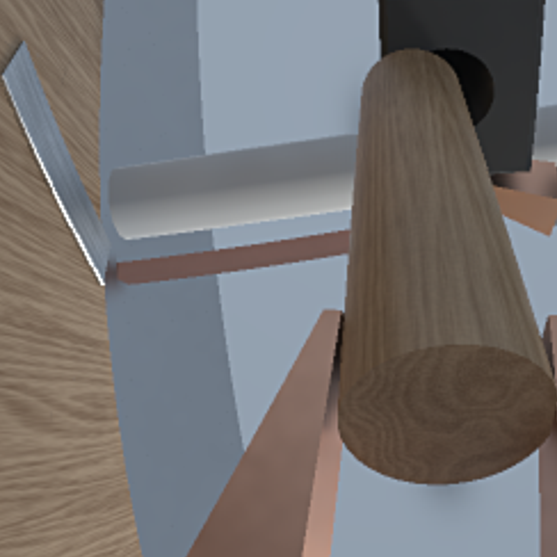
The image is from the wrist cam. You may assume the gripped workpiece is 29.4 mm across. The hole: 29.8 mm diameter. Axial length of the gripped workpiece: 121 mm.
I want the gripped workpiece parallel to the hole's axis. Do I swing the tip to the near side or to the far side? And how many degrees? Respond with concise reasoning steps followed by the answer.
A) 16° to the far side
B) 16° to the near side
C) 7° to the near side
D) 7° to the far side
If it were straight, the gripped workpiece would be seen about 28° from end-on
It's seen about 21° from end-on
Its back end leans 28 - 21 = 7° to the near side, so its tip points to the far side
Answer: C

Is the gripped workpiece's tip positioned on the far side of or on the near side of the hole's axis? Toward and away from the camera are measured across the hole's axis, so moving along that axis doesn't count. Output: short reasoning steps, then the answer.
Tip at (411, 96), hole at (445, 94)
Gap along the axis ≈ 1.8 mm
Pushed straight in, it lands at (410, 93)
Its miss has a component of 5.9 px to the near side
Scale that way ≈ 2.97 px/mm
Offset = 5.9 / 2.97 = 2.0 mm
Answer: Near side
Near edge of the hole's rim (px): (438, 49)
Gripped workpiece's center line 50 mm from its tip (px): (420, 175)
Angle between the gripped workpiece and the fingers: 20°
